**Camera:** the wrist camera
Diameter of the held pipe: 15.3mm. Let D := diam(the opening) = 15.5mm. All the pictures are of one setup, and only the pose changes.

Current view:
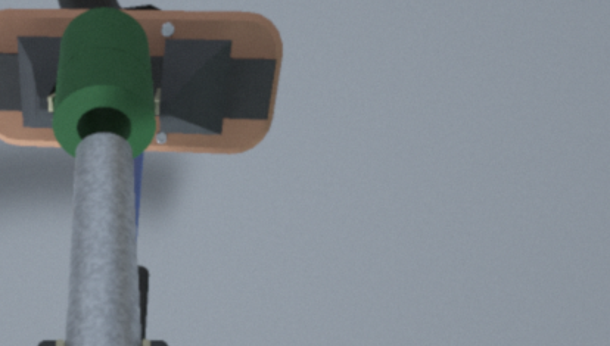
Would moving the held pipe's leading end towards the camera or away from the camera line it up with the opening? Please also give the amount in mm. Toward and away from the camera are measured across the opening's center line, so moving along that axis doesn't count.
0 mm

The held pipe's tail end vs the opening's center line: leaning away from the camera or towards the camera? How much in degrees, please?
0 degrees
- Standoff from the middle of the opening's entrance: 10 mm

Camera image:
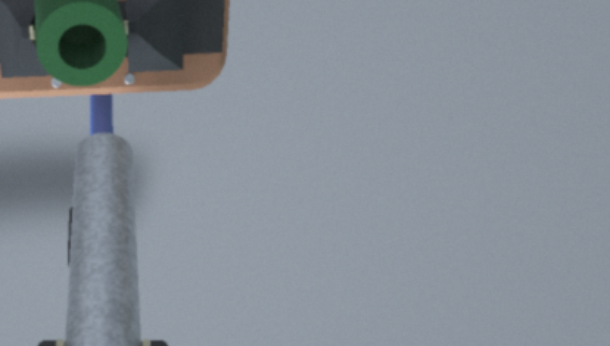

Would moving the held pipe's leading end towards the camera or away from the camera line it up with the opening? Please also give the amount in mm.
Towards, 4 mm
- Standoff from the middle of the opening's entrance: 45 mm

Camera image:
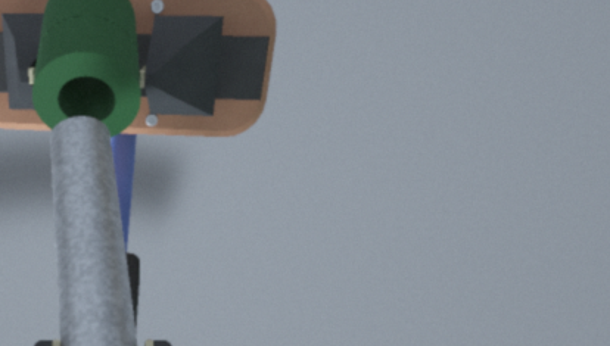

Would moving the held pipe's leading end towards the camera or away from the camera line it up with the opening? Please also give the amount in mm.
Towards, 2 mm

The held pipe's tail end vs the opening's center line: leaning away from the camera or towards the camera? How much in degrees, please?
Away, 7 degrees
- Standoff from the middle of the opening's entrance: 12 mm
